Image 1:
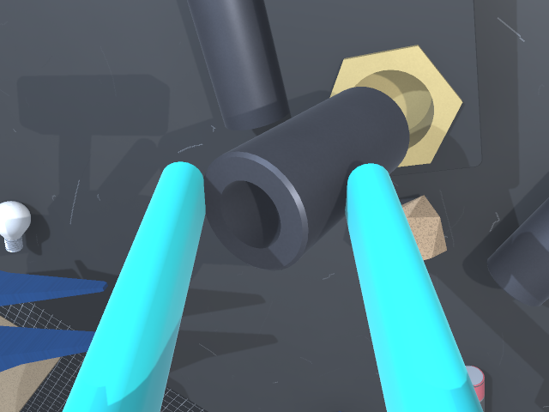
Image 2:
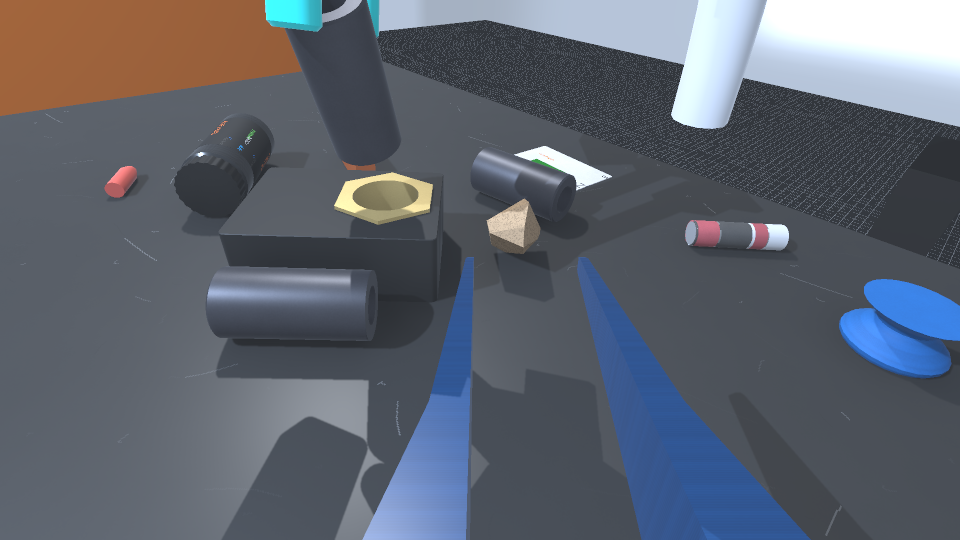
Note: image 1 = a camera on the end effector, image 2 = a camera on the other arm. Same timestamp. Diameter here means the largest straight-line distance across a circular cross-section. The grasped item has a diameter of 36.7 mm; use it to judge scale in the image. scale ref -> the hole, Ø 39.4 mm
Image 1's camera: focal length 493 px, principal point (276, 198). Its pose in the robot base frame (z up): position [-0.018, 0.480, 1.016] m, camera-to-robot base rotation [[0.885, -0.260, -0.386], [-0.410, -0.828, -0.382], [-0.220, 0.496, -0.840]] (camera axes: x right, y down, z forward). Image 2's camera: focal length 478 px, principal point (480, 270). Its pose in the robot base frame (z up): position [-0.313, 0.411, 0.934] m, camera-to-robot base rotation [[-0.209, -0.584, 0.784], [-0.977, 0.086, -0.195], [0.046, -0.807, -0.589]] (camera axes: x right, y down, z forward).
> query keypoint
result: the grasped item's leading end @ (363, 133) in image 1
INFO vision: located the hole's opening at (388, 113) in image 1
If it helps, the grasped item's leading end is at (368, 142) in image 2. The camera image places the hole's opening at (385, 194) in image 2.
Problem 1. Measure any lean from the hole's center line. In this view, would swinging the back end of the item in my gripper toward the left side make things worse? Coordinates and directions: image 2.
Yes
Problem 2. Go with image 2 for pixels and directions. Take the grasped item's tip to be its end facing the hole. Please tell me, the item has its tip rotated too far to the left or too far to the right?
Too far to the right.
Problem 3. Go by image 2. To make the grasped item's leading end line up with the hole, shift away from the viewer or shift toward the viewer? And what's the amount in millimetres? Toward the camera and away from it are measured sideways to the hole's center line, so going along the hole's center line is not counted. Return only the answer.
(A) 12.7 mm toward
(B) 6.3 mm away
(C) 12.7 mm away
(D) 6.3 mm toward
B
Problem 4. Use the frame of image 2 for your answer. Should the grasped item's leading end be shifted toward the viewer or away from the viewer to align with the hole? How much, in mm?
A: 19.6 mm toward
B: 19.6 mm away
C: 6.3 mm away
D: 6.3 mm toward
C
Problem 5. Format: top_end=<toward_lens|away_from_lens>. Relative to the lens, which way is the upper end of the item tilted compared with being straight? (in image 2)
top_end=toward_lens
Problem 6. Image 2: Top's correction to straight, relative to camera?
18° away from the camera.
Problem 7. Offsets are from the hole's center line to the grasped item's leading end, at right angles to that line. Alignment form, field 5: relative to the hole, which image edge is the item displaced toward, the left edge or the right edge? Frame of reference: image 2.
Left edge
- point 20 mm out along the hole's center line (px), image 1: (387, 130)
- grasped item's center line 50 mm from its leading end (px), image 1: (296, 181)
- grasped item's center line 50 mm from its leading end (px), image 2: (340, 57)
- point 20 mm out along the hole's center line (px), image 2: (383, 163)
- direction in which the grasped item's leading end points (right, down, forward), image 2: [0.06, 0.56, 0.83]
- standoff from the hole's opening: 35.6 mm
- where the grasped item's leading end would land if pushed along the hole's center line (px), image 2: (373, 200)
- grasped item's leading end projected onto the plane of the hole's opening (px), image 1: (369, 102)
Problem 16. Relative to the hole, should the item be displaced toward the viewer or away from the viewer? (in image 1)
Away from the viewer
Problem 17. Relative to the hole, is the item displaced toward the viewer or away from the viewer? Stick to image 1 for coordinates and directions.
Toward the viewer
